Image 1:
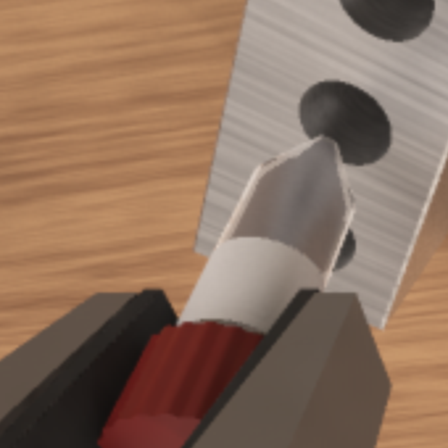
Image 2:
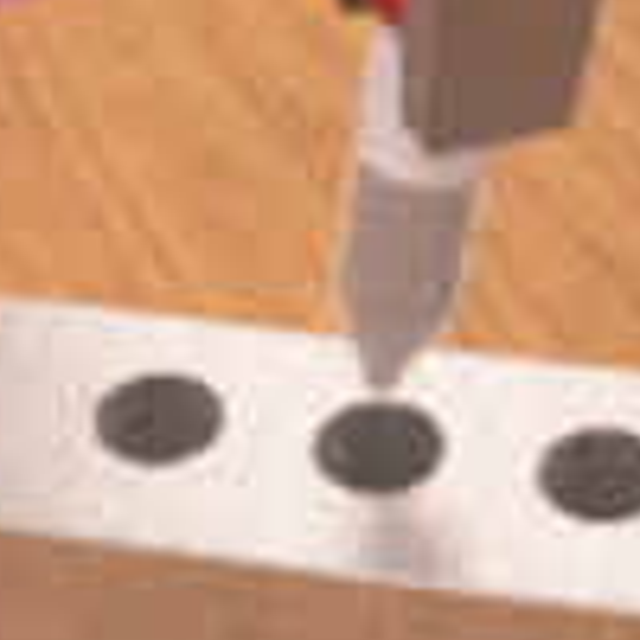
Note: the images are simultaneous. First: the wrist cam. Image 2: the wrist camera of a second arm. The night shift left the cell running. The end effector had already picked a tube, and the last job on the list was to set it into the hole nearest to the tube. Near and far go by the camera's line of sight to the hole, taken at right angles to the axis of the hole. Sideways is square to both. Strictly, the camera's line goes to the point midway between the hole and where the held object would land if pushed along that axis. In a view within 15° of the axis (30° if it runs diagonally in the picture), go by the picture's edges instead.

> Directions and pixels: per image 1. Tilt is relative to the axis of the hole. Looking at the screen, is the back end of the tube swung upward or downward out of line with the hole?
downward
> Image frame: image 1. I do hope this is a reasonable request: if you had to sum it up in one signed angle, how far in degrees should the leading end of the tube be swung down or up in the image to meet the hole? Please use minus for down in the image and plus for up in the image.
-13°
